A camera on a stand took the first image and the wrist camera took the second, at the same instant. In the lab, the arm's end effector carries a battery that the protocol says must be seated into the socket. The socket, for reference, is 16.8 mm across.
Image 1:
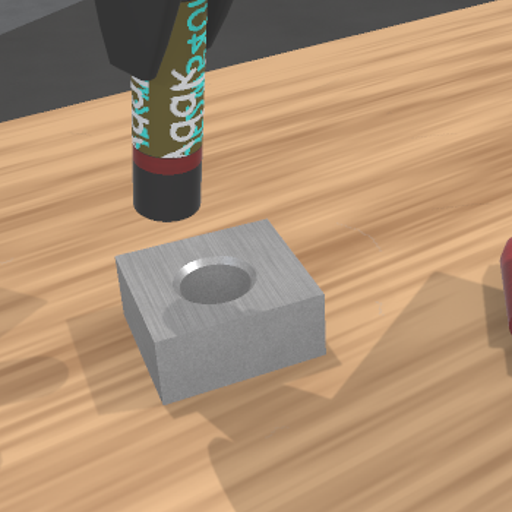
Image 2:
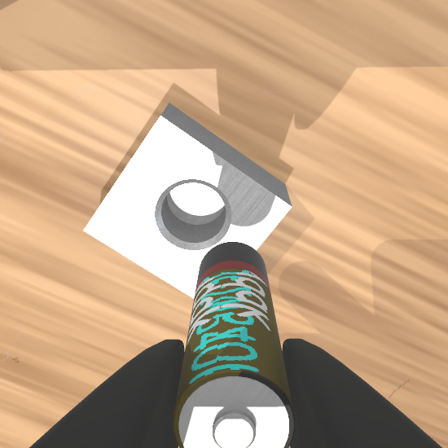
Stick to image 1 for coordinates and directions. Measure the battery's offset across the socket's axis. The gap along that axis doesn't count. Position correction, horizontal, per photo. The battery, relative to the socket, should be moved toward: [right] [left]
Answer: Right

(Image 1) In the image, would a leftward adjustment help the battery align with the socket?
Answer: No

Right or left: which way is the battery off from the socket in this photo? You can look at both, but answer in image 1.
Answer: It's off to the left.

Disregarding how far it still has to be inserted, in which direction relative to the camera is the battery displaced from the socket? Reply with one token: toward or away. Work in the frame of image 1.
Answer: toward

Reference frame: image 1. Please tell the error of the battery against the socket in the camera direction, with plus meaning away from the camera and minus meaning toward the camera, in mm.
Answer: -5.8 mm

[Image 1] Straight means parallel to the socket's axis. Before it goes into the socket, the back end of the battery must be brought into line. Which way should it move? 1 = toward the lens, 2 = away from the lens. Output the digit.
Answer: 2

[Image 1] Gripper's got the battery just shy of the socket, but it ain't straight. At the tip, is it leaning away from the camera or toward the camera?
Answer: Away

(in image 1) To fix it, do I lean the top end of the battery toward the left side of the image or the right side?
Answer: Left side

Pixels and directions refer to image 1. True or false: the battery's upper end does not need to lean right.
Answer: true
